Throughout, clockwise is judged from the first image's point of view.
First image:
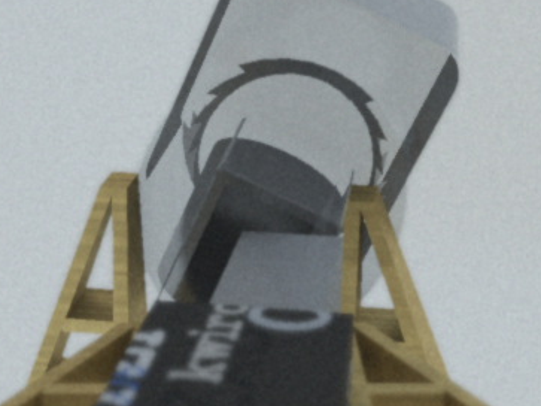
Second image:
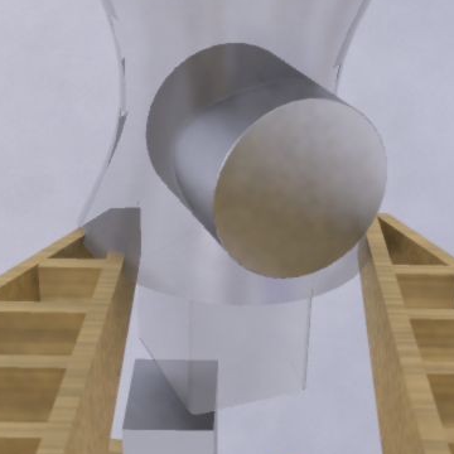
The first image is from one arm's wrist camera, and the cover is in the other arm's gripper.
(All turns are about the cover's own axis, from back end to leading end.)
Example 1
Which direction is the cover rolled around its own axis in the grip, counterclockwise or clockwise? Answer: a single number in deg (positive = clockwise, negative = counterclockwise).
24
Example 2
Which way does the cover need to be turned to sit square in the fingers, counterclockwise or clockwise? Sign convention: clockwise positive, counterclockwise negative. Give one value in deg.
-24
